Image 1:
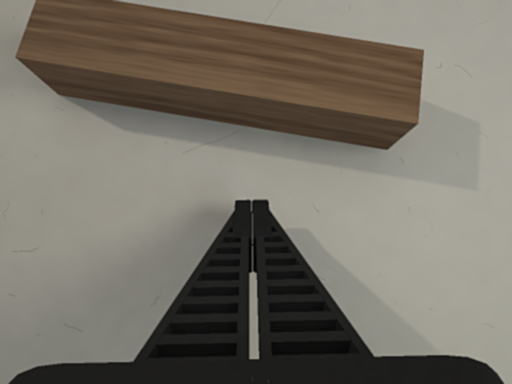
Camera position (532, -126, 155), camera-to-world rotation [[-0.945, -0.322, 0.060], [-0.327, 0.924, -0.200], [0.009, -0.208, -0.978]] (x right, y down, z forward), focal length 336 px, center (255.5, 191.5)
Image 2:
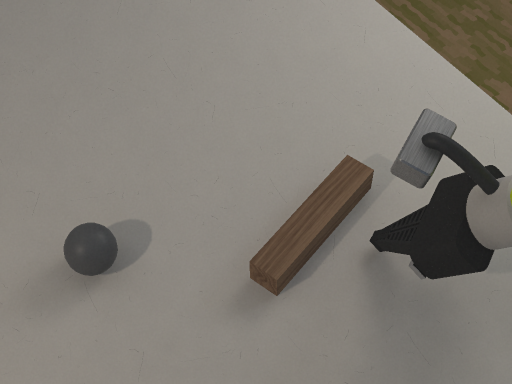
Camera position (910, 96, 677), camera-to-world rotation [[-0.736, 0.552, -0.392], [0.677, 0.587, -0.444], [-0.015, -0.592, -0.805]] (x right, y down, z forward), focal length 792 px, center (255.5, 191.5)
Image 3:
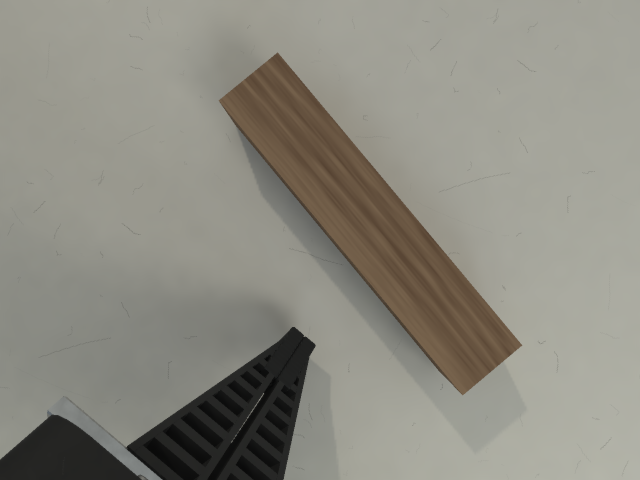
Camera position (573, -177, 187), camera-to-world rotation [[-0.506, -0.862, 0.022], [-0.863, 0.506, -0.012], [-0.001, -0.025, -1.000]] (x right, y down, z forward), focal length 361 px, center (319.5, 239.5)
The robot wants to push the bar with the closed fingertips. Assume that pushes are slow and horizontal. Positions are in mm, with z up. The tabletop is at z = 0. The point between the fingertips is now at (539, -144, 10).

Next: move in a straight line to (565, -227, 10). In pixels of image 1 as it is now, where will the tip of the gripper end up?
(257, 39)

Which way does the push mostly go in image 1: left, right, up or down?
up

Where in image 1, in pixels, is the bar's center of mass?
(224, 74)

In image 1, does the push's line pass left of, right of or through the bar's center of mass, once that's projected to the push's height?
Right of it

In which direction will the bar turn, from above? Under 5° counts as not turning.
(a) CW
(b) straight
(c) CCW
c
